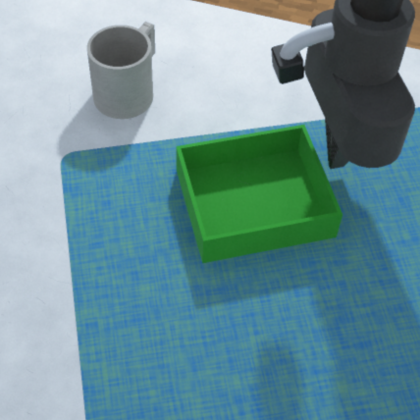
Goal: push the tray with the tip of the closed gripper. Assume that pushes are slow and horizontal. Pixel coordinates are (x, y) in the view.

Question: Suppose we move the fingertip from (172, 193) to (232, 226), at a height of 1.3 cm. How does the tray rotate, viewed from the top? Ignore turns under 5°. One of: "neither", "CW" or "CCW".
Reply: CCW

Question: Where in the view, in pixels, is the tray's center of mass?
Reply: (254, 195)

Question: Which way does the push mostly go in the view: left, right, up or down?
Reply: right
